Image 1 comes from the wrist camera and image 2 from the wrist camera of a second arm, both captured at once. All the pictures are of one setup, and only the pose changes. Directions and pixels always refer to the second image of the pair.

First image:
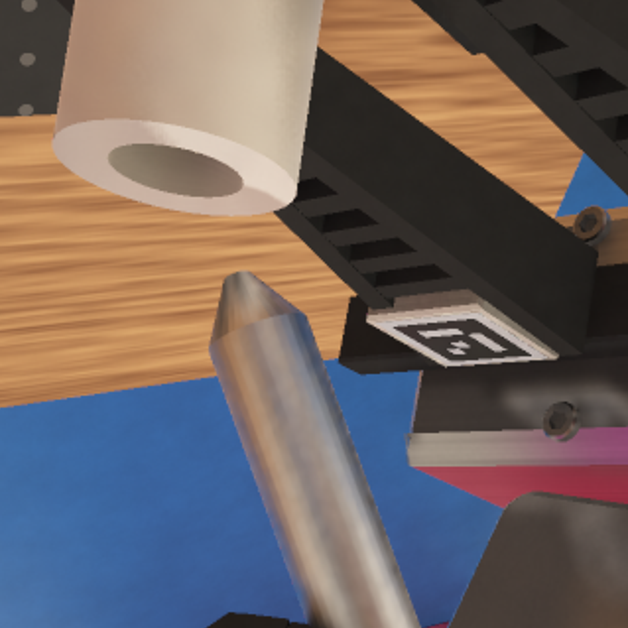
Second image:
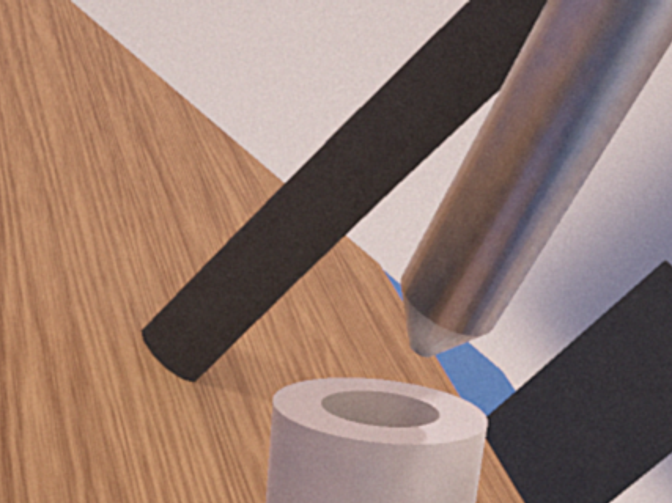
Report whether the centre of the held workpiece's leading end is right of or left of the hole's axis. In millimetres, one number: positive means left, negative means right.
-2.5

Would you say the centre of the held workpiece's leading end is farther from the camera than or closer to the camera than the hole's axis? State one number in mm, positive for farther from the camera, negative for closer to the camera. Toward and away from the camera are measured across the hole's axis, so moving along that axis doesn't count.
-4.6

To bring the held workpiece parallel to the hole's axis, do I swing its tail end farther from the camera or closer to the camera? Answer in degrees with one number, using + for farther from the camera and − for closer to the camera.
20
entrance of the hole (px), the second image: [380, 408]
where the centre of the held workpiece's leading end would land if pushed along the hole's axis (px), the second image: [411, 429]
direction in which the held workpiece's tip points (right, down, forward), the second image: [-0.41, 0.68, 0.61]

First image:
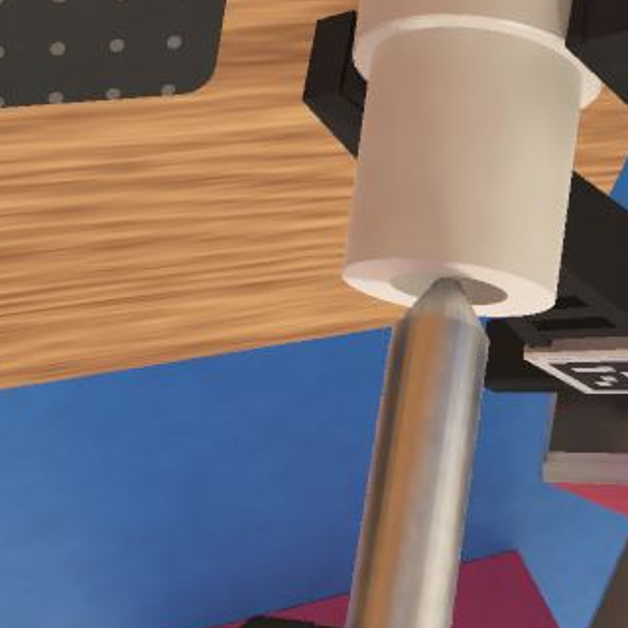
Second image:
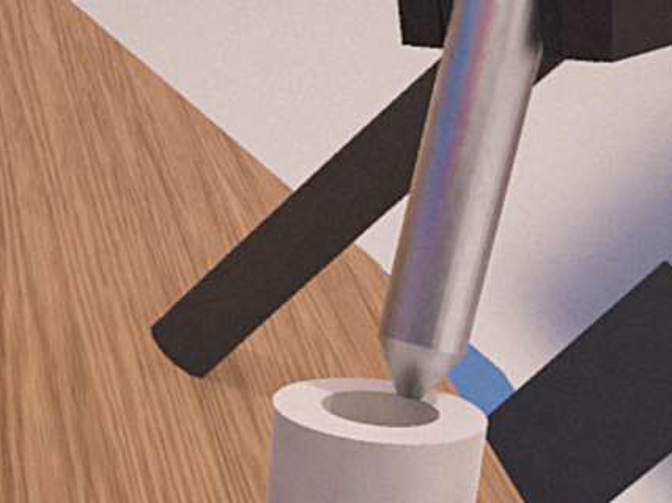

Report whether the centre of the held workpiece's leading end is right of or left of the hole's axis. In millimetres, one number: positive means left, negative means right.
-2.1

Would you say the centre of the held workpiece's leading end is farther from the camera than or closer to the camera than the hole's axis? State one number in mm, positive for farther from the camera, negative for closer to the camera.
2.7

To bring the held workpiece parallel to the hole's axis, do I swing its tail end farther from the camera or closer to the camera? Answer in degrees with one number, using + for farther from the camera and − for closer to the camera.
-10
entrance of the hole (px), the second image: [380, 408]
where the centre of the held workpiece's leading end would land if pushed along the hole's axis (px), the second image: [407, 401]
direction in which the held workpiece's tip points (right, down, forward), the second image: [-0.23, 0.96, 0.18]

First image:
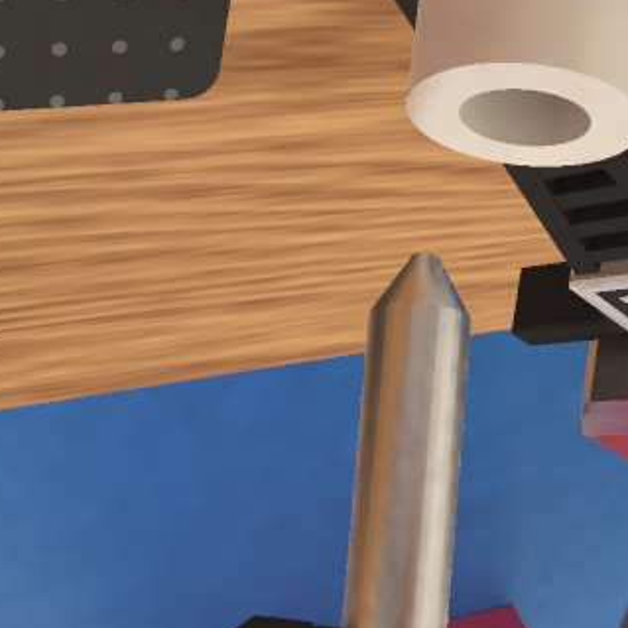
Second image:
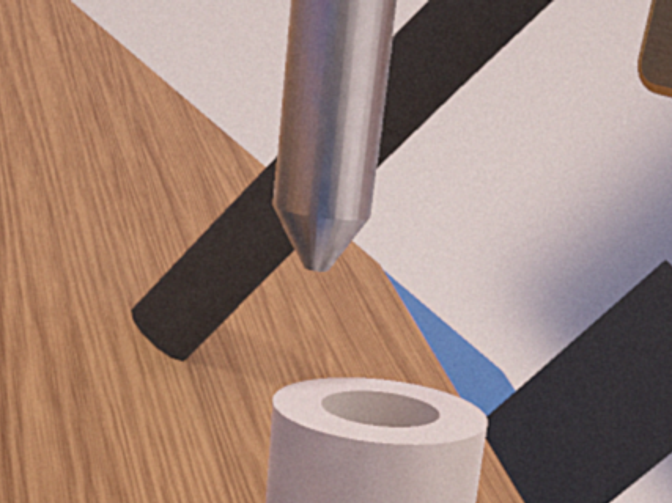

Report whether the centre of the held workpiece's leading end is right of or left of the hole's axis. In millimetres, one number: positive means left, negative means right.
6.0

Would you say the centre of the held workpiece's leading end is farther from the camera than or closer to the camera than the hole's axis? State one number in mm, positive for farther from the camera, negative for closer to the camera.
2.0

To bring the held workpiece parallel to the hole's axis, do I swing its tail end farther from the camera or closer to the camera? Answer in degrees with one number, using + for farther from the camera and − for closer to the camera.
2
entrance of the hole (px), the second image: [380, 408]
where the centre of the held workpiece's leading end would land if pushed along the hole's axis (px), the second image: [305, 393]
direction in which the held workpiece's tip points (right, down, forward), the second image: [-0.13, 0.92, 0.37]

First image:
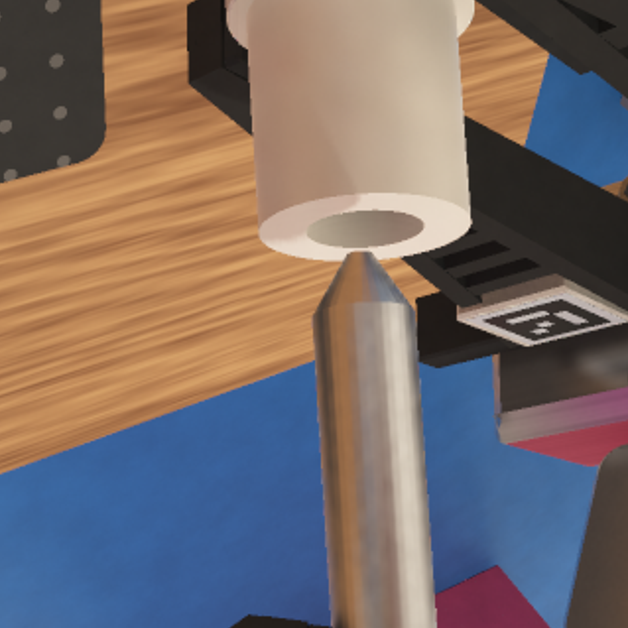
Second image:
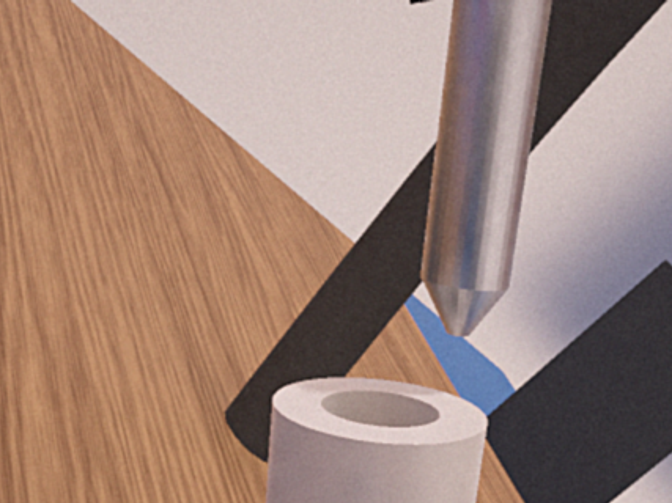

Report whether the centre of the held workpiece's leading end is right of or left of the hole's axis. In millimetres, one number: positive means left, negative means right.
-5.5

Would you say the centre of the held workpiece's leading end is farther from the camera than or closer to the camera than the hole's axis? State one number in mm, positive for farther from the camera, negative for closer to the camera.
7.9

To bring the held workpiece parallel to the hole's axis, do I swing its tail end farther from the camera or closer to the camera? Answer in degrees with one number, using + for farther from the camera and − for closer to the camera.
0
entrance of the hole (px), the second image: [380, 408]
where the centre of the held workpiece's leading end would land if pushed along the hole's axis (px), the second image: [450, 389]
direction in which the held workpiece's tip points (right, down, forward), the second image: [-0.11, 0.93, 0.35]
